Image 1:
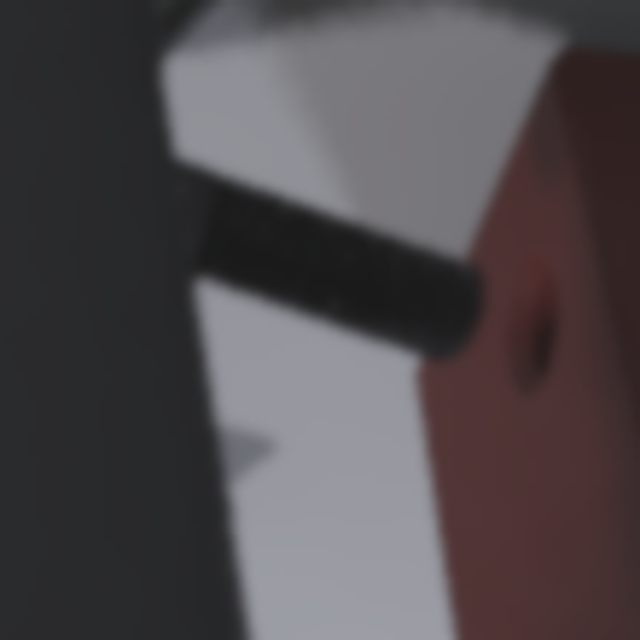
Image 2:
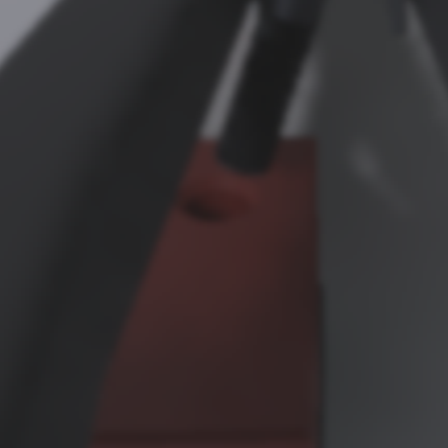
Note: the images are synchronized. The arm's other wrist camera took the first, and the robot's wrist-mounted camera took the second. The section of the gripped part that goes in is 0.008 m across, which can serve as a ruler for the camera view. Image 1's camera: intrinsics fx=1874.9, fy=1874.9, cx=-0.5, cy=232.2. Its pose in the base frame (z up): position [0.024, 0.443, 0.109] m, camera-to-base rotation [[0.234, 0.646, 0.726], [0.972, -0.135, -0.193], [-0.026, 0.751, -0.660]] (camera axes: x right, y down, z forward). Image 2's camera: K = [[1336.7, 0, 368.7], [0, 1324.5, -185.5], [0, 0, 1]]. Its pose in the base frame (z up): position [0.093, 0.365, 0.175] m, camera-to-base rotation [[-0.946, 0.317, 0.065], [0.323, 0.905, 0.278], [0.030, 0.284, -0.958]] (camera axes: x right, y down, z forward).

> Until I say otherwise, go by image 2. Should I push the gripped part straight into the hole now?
Not yet. Tilt the gripped part's back end 18° left, pivoting on its tip. Move the gripped part 3.3 mm left and 3.0 mm away from the camera. Then push it straight in.
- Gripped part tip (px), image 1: (457, 314)
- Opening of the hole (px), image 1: (531, 323)
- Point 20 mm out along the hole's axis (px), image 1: (267, 302)
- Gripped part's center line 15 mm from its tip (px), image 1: (274, 249)
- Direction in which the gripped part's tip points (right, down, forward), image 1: [0.92, 0.32, 0.24]
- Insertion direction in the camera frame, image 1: [1.00, 0.08, 0.05]
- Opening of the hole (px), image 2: (216, 197)
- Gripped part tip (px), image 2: (241, 161)
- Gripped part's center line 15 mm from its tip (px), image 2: (275, 57)
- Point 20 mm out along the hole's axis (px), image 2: (211, 60)
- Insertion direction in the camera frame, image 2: [0.00, 0.96, 0.28]
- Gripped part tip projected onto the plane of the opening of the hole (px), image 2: (242, 208)
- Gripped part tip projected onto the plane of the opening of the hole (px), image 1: (553, 322)
